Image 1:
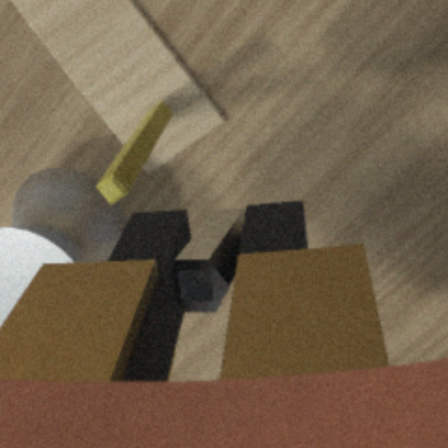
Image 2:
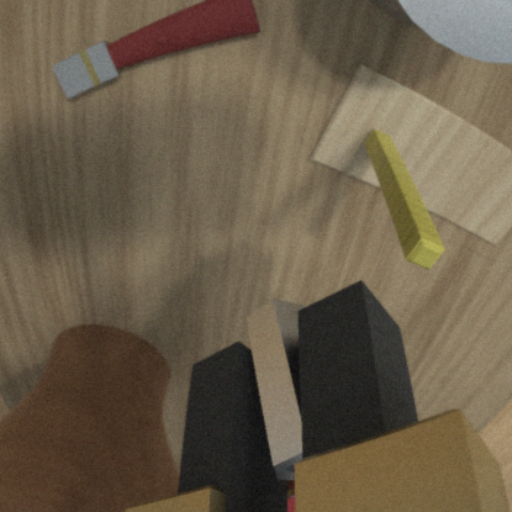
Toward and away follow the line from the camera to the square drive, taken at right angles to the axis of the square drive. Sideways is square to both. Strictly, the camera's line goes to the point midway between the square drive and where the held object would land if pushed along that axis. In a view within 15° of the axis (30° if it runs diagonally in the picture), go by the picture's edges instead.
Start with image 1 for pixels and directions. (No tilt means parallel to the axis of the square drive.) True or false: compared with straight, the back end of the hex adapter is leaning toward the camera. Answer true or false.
true
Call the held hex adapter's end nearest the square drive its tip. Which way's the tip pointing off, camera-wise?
Away from the camera.
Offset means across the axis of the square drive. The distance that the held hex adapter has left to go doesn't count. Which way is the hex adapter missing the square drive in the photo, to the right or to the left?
It's missing it to the right.
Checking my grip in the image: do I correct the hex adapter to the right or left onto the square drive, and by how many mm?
Left, 32 mm
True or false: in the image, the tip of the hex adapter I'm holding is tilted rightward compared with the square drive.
True
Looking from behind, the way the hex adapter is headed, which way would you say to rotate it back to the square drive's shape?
Counterclockwise.
